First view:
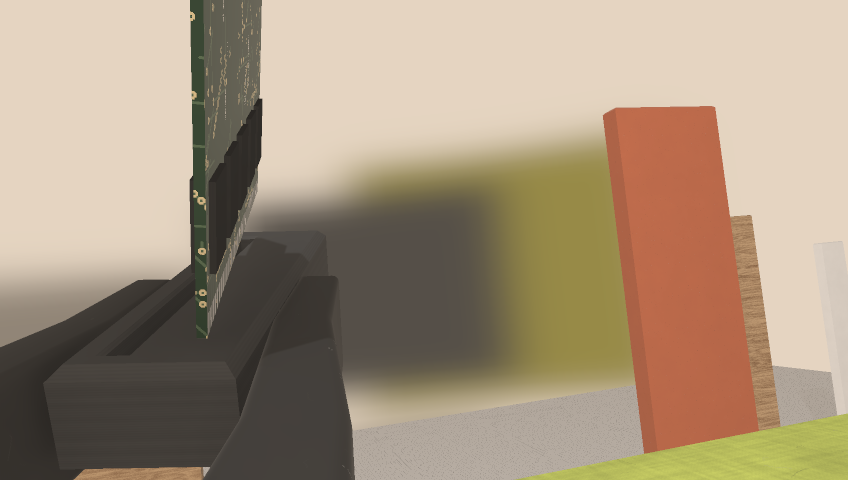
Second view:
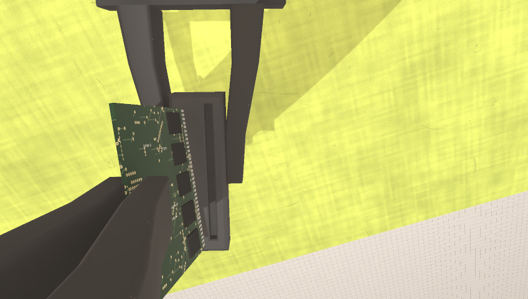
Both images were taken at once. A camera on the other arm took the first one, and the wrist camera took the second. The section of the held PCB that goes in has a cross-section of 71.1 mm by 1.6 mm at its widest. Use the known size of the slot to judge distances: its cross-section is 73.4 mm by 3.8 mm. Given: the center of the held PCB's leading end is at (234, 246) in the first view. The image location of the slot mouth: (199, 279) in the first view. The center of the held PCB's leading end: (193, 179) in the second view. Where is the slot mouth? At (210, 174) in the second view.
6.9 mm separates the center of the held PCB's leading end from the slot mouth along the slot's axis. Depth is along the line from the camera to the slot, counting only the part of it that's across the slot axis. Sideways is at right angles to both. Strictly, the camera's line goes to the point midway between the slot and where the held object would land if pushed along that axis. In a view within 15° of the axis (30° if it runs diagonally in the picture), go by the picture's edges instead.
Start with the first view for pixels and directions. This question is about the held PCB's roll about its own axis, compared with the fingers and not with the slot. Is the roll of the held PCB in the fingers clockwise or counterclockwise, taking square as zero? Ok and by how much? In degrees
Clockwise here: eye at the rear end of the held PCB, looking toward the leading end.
8° counterclockwise
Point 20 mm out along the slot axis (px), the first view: (188, 183)
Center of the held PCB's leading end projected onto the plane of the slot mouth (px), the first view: (238, 278)
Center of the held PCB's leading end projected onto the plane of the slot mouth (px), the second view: (195, 175)
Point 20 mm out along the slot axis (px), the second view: (205, 186)
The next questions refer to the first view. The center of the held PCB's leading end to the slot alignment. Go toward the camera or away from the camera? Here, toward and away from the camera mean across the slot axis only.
Away
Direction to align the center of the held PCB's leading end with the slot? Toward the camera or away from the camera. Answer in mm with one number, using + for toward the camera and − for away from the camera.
-2.7
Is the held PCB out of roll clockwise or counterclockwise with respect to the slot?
Counterclockwise
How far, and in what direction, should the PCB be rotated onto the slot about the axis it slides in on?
8 degrees clockwise
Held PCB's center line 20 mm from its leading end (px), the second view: (179, 185)
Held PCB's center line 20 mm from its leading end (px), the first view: (235, 151)
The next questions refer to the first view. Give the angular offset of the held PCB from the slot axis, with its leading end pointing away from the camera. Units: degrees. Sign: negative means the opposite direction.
10
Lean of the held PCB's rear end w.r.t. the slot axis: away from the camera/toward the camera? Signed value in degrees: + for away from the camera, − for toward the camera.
-10
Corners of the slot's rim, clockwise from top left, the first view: (101, 354), (240, 236), (254, 236), (127, 353)
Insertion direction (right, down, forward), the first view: [0.02, 0.97, 0.25]
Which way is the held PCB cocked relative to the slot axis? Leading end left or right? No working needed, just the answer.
Left
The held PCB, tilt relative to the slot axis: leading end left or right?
Left
